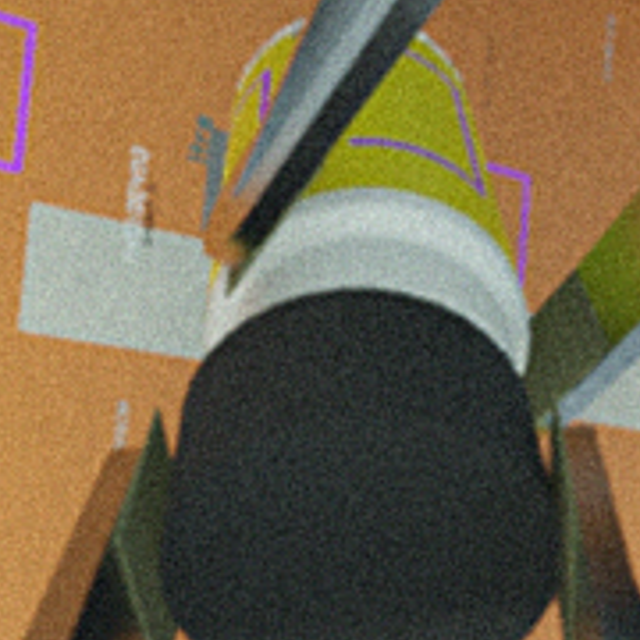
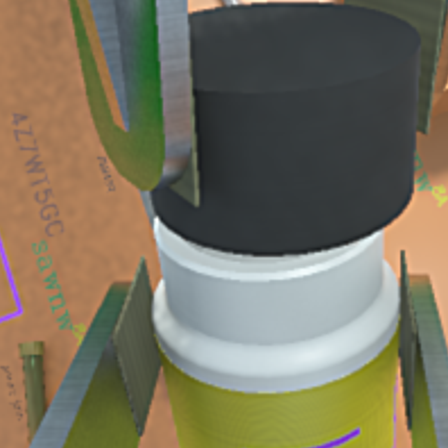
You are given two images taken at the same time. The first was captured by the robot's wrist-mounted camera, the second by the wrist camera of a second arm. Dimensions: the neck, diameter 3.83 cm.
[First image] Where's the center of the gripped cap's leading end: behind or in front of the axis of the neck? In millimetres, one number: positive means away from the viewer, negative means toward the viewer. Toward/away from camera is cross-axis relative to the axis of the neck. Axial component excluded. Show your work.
The first image: leading end at [358, 437], neck at [374, 424]
The second image: leading end at [283, 186], neck at [269, 210]
Let g be the gap along the axis, d the offset away from the first image's camera, and s the offset to the right in the first image
s ≈ -2.1 mm
In the first image it looks 1.4 mm out along the axis: 0.61 g + 0.79 d + 0.01 s = 1.4
In the second image it looks 3.7 mm out along the axis: 0.87 g + 0.42 d - 0.26 s = 3.7
Solving: g = 4.4 mm, d = -1.6 mm
Final answer: -1.6

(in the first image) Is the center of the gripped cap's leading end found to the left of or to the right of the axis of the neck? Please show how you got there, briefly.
Leading end at [358, 437], neck at [374, 424]
Gap along the axis ≈ 4.4 mm
Pushed straight on, it lands at [357, 415]
Its miss has a component of 17.1 px to the left
Scale that way ≈ 8.02 px/mm
Offset = 17.1 / 8.02 = 2.1 mm
Final answer: Left
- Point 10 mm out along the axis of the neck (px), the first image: [378, 475]
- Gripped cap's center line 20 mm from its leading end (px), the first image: [364, 551]
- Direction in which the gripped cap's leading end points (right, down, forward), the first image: [-0.11, -0.63, 0.77]
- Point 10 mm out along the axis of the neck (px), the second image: [265, 155]
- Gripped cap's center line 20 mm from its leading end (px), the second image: [275, 64]
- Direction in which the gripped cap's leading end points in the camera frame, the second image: [0.02, 0.82, 0.57]
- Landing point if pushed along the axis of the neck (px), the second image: [285, 209]
